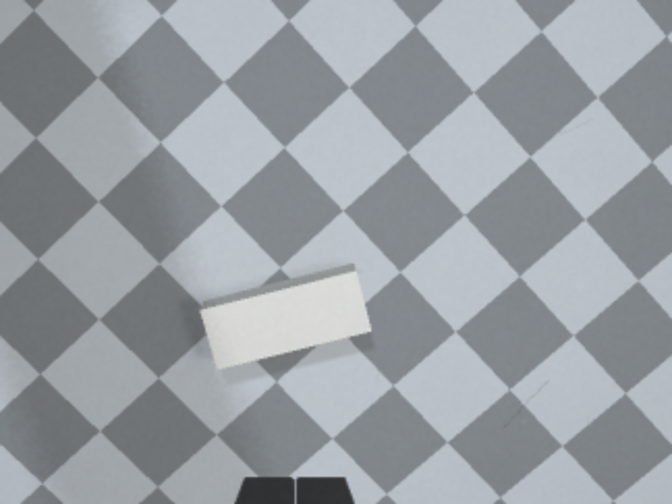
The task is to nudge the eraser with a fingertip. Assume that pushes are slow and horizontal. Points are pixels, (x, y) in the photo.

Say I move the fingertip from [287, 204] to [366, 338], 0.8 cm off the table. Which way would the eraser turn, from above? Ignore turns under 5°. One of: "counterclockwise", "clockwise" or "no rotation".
clockwise
